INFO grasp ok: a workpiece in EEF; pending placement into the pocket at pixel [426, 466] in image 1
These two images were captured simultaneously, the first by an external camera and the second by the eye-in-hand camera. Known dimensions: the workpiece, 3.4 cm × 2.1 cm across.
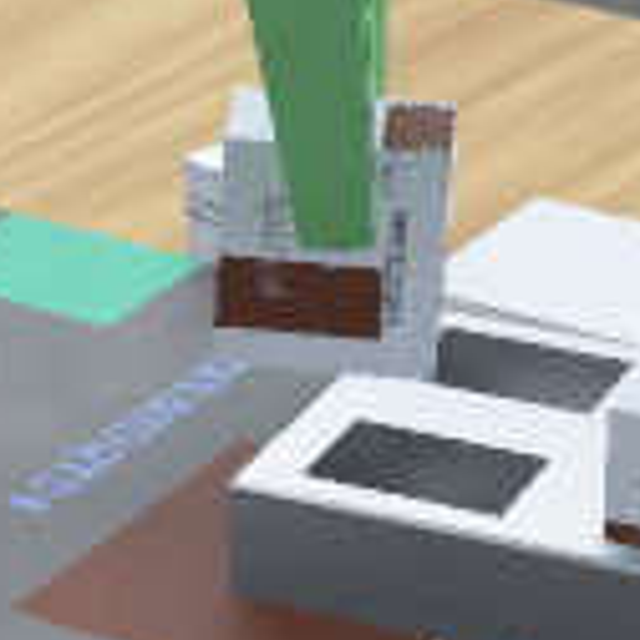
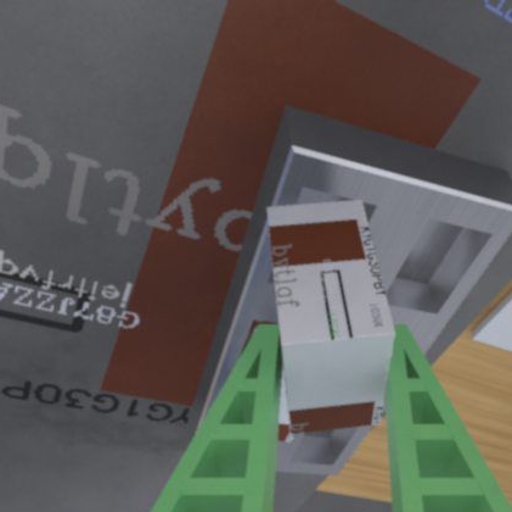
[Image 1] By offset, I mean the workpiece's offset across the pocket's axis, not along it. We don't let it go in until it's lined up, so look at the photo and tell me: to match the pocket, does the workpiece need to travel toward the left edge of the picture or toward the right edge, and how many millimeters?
Toward the right edge, 15.6 mm
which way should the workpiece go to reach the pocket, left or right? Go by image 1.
right
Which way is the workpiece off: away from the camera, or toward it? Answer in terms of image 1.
toward
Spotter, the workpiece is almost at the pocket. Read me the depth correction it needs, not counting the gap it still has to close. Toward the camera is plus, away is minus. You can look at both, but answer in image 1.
-2.2 mm
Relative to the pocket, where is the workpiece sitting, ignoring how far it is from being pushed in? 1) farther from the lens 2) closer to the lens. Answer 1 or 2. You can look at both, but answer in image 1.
2
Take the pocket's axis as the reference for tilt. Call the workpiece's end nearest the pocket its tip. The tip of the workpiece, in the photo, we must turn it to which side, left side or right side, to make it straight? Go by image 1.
right
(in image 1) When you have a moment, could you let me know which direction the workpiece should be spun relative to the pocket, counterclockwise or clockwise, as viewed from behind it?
Clockwise
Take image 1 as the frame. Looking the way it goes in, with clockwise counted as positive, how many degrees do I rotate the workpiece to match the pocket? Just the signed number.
+20
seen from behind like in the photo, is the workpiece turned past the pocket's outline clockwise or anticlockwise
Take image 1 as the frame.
anticlockwise
